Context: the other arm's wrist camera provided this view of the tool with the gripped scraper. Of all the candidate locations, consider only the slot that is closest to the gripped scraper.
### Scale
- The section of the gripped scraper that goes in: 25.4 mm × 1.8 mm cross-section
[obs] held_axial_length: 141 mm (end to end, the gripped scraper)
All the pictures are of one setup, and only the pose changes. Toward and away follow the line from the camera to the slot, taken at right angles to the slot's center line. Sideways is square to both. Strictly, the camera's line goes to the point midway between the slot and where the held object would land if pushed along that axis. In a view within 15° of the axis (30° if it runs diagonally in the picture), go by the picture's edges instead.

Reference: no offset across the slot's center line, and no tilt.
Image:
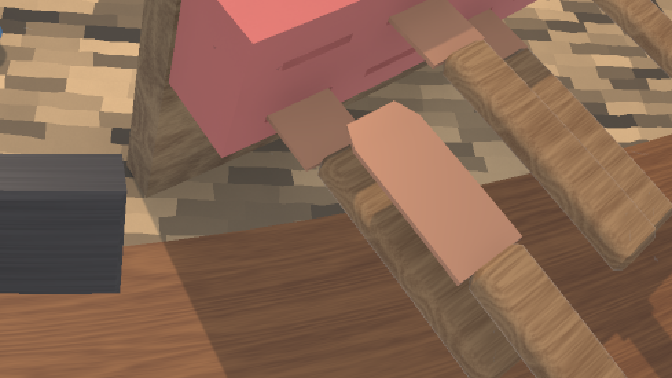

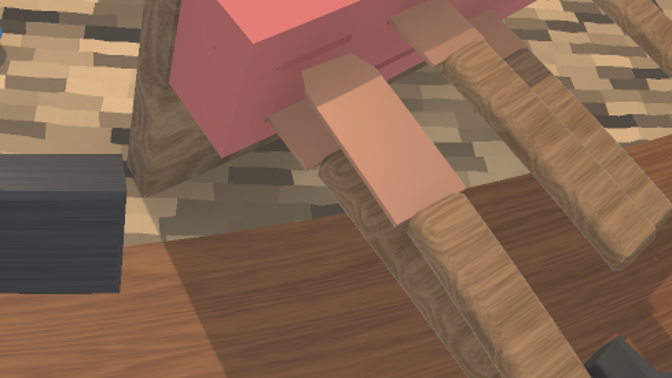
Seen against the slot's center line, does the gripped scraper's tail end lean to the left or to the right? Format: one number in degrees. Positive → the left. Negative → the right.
3
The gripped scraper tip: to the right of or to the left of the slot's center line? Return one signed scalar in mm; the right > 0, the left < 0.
-0.1
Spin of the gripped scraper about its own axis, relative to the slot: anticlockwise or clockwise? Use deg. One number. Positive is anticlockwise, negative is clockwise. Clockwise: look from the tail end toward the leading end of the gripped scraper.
0
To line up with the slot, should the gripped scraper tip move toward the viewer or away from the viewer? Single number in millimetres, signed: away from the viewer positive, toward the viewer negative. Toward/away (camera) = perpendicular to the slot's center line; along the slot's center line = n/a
-0.3

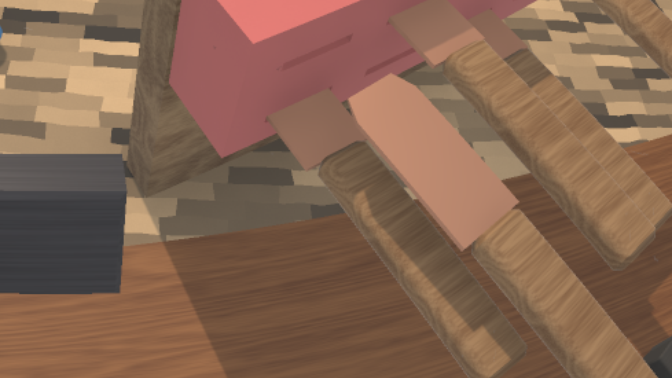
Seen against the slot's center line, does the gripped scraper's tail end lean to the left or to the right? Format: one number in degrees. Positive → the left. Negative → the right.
-1
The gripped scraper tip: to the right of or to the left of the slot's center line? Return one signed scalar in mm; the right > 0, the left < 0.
4.9
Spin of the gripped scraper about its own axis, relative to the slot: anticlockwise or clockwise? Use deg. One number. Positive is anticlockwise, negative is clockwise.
0
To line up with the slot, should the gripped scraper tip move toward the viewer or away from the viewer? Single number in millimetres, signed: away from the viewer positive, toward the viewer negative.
-4.2

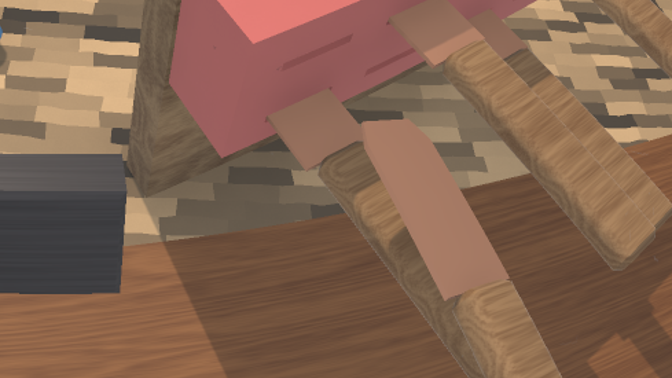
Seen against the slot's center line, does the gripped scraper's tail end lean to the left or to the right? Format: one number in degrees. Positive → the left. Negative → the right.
9
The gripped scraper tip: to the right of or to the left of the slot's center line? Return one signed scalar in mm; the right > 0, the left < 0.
1.8
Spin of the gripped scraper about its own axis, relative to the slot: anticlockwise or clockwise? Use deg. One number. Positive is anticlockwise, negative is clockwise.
-18
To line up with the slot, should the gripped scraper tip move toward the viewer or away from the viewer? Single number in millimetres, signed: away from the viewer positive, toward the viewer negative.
2.1
